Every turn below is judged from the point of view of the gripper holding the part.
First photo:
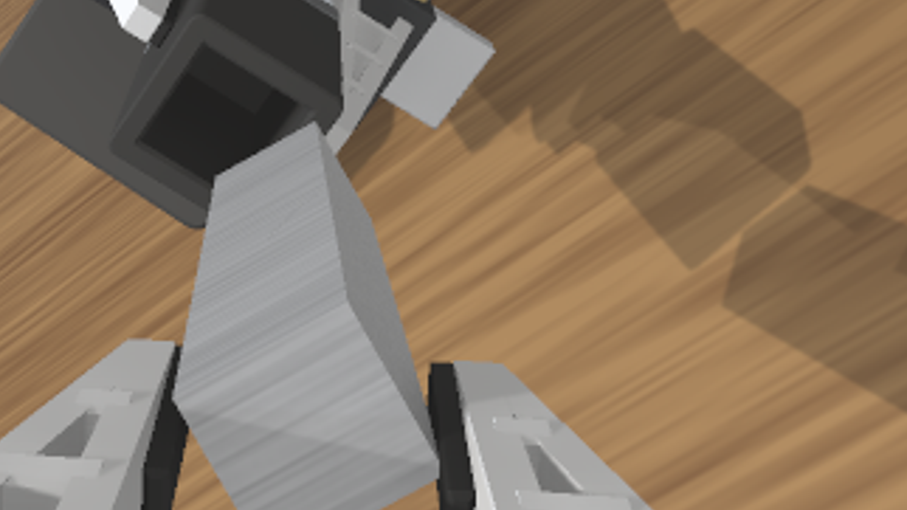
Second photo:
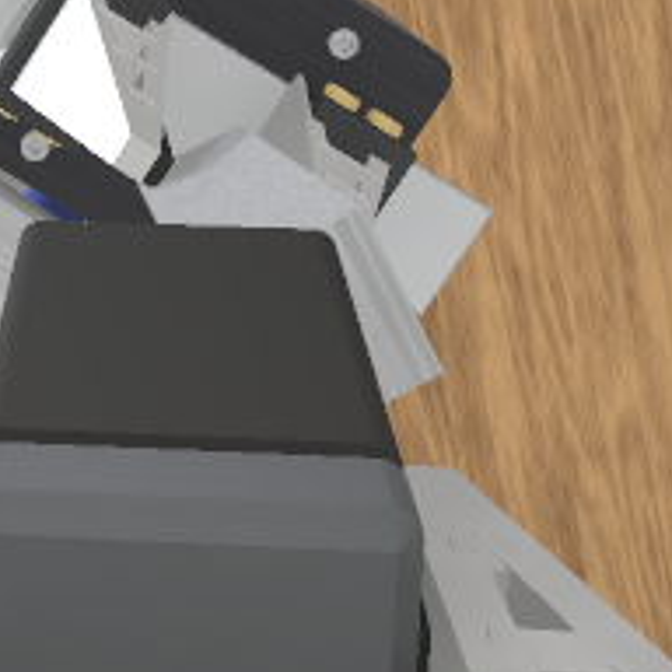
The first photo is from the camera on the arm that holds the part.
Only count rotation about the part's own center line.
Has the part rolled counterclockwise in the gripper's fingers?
Yes
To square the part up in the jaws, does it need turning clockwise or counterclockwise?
Clockwise
